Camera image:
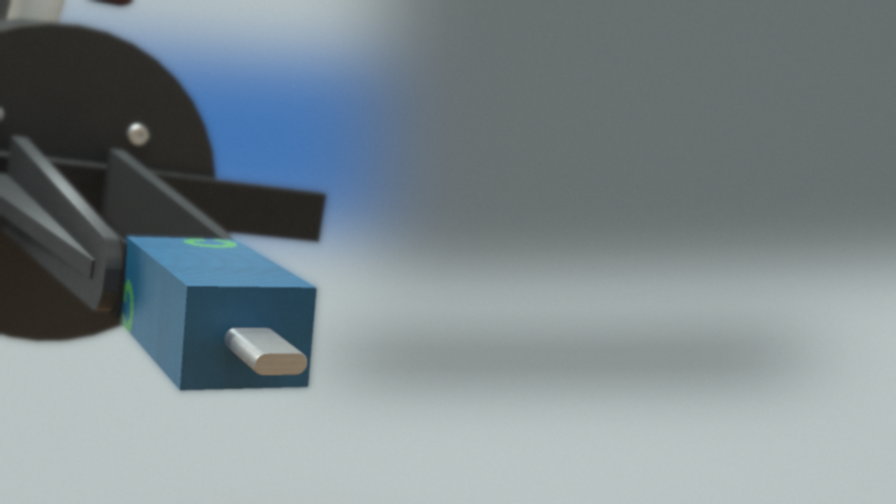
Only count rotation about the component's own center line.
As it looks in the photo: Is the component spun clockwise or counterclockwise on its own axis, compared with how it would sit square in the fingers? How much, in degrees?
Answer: Counterclockwise, 4.1°
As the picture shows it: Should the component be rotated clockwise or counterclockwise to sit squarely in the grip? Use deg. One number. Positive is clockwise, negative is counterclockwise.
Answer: 4.1
